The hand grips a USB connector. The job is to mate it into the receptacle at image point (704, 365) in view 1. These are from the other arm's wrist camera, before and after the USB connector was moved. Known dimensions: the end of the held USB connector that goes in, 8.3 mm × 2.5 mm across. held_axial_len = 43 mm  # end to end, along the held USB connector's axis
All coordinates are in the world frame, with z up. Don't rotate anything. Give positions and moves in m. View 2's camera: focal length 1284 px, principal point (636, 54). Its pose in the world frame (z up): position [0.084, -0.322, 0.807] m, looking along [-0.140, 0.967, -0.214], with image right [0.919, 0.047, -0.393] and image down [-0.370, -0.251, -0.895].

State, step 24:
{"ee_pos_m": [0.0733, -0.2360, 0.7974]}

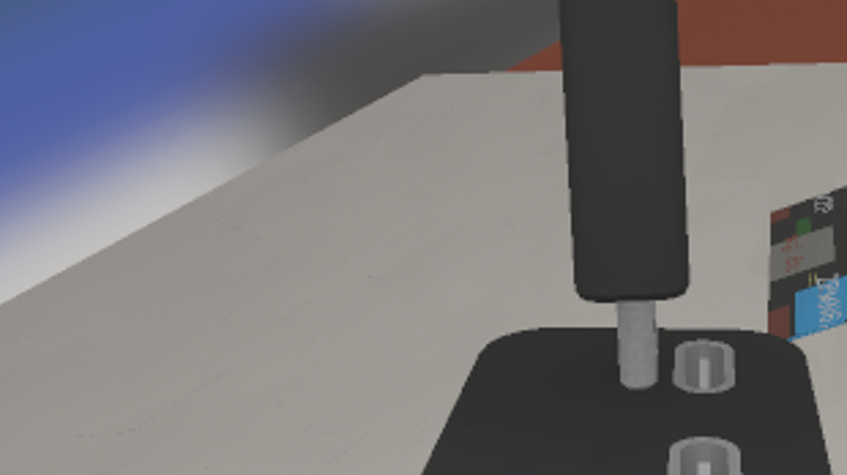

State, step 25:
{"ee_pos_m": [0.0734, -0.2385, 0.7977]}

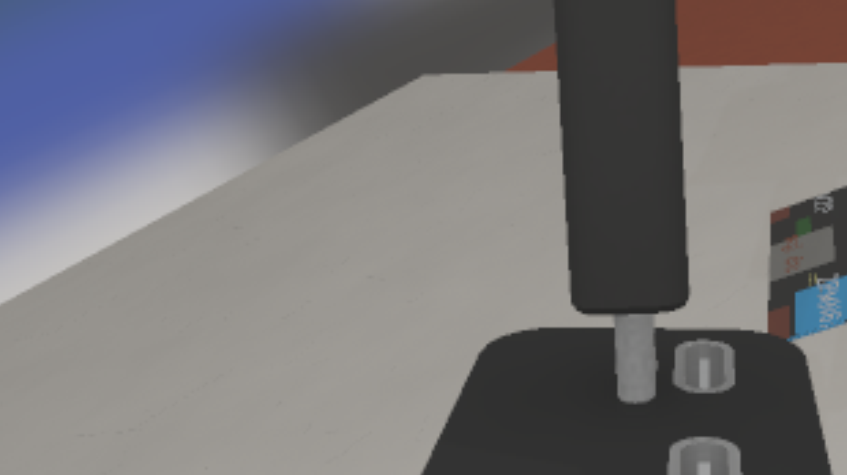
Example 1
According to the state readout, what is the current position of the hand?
[0.0734, -0.2385, 0.7977]
